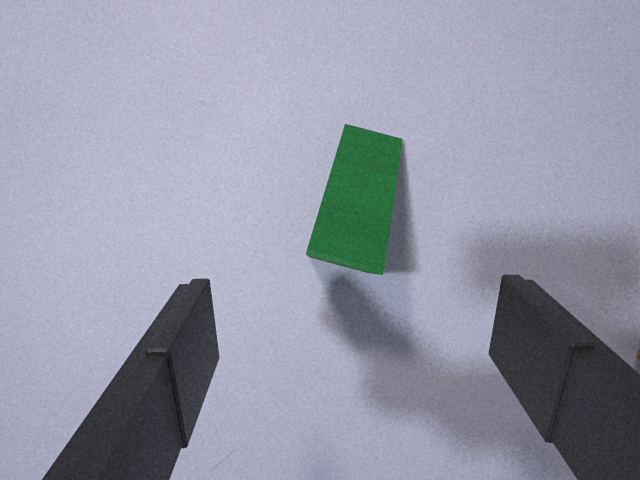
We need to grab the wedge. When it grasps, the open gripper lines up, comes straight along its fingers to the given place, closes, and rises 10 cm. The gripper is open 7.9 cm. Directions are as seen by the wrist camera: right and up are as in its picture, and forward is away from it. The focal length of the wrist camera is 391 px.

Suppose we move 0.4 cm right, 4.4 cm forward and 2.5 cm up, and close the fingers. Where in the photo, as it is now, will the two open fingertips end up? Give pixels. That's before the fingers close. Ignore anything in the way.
(254, 234) and (454, 231)

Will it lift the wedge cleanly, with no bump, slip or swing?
Yes
